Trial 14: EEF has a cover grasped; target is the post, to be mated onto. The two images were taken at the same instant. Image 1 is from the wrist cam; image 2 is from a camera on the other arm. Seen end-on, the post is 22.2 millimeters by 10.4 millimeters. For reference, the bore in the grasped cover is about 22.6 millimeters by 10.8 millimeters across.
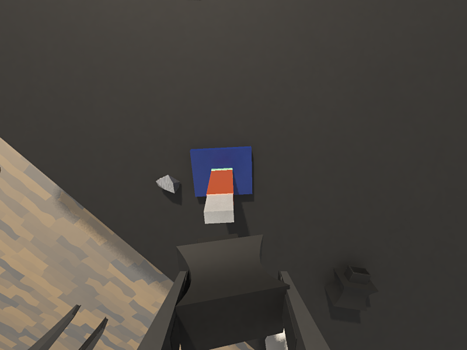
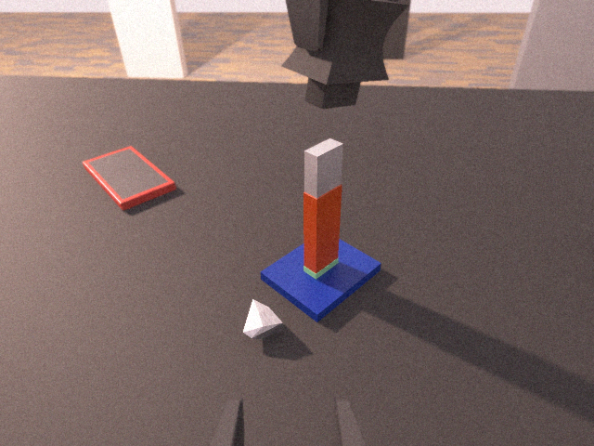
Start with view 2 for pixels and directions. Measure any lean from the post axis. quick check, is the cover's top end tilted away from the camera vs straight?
yes
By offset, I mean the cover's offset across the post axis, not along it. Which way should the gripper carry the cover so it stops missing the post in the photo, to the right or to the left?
It should carry it to the left.
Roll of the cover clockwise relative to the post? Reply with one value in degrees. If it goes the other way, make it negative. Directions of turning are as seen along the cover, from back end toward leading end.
+2.6
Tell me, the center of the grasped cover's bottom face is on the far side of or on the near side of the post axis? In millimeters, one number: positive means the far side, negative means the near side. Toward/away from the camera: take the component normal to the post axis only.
-2.7
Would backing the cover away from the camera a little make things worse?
No
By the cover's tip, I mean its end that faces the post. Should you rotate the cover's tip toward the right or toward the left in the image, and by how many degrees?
Toward the right, 9.8°
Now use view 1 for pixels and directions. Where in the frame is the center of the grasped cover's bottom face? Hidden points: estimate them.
[217, 244]
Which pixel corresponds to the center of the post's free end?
[219, 217]
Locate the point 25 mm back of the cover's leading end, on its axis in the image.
[224, 274]
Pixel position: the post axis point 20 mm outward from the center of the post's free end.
[217, 232]
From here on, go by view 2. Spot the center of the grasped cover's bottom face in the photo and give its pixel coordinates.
[330, 102]
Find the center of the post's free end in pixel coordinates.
[323, 147]
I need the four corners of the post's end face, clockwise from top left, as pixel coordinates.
[304, 150], [329, 138], [343, 143], [317, 156]
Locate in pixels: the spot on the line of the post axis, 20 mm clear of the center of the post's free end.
[324, 114]
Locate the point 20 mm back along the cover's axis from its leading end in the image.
[338, 64]
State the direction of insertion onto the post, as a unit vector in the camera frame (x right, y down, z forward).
[0.03, 0.79, 0.61]
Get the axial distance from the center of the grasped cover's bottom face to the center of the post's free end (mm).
27.8 mm
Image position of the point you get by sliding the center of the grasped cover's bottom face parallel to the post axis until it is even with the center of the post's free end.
[328, 149]
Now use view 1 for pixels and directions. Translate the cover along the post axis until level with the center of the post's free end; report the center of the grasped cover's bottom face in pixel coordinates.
[219, 221]
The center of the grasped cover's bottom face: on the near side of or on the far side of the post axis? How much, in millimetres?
far side, 4.0 mm
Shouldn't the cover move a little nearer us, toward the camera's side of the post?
Yes
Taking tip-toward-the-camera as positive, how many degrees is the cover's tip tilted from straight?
1.9 degrees
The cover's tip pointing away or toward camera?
toward
